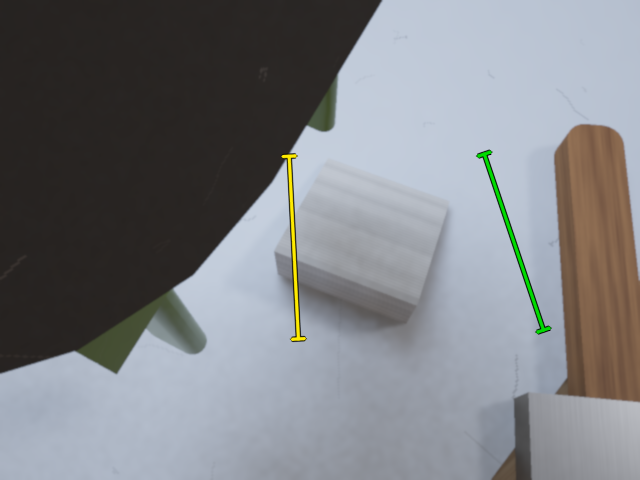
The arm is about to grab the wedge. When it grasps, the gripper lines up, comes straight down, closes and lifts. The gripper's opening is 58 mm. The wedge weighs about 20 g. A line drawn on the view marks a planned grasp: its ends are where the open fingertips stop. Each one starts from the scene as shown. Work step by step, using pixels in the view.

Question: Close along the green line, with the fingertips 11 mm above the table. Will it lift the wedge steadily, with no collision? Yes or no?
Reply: Open fingertips: (484, 154) and (543, 330)
Way in: clear.
Between the pads: nothing. They close 17 mm to the side of it.
Answer: No

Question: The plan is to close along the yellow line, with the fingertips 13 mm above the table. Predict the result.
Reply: Open fingertips: (289, 156) and (298, 338)
Way in: clear.
The fingers overlap it by 8 mm from their tips.
They meet a corner or a slope.
That's too steep for friction to hold.
Answer: It slips out of the fingers as they lift.
